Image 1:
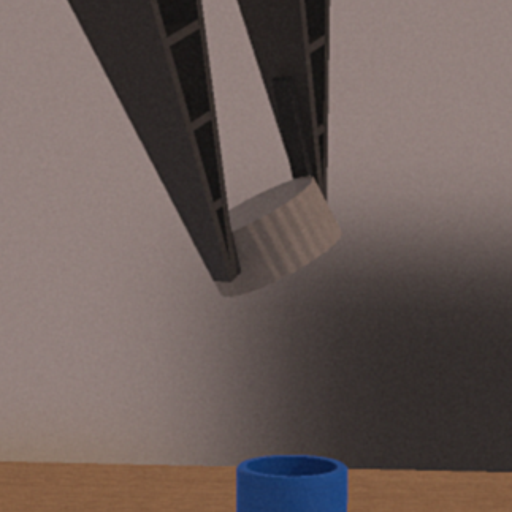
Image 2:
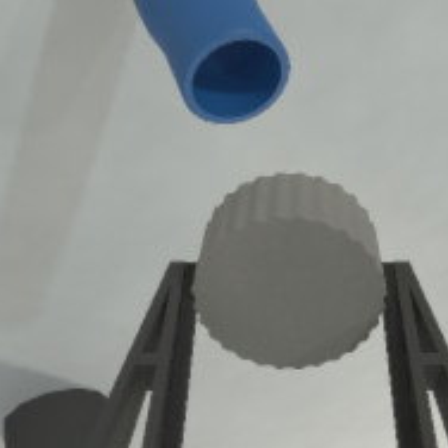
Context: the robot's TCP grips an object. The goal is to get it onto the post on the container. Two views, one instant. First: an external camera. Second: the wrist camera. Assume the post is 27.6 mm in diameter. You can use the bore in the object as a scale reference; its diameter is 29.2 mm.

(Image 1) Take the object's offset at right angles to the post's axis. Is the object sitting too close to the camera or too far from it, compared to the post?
Too close

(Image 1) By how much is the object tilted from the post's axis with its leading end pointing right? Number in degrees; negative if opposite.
28

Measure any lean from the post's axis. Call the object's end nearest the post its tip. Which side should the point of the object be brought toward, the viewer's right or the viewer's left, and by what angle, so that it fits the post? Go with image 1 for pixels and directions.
The viewer's left, 28°

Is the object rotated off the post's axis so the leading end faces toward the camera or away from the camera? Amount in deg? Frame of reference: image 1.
away, 7°

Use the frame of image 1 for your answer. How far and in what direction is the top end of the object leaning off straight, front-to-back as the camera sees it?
7° toward the camera

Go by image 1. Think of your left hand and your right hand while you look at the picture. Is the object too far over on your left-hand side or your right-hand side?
It's too far over on the left-hand side.
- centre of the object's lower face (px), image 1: (281, 263)
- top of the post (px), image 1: (292, 466)
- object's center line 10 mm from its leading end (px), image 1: (262, 227)
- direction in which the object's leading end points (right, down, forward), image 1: [0.46, 0.86, 0.20]
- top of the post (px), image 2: (237, 80)
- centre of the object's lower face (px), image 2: (290, 248)
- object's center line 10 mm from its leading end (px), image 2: (289, 281)
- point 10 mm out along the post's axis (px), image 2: (250, 106)
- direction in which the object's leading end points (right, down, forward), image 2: [0.02, -0.52, 0.86]
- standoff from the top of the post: 51.0 mm
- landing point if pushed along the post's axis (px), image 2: (214, 87)
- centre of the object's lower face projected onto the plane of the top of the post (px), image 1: (280, 470)
